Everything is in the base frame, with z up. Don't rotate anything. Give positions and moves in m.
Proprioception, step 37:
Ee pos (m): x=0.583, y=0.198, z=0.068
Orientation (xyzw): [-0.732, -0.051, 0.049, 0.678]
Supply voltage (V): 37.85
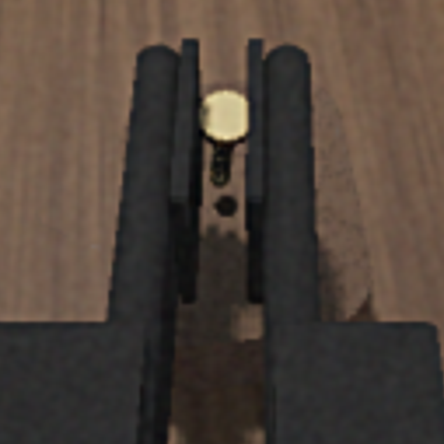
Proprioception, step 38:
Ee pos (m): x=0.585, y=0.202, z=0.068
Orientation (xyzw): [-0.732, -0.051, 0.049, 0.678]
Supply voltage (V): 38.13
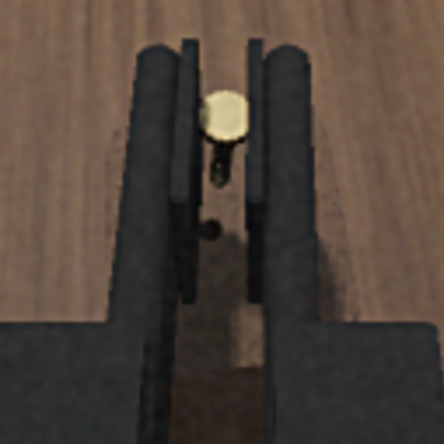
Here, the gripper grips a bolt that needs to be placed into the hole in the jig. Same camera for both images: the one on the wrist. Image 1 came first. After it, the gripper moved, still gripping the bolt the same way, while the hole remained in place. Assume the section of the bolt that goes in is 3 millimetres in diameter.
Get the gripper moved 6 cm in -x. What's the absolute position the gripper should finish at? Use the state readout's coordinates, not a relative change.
x=0.525, y=0.202, z=0.068

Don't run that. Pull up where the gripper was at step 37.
x=0.583, y=0.198, z=0.068

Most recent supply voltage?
38.13 V
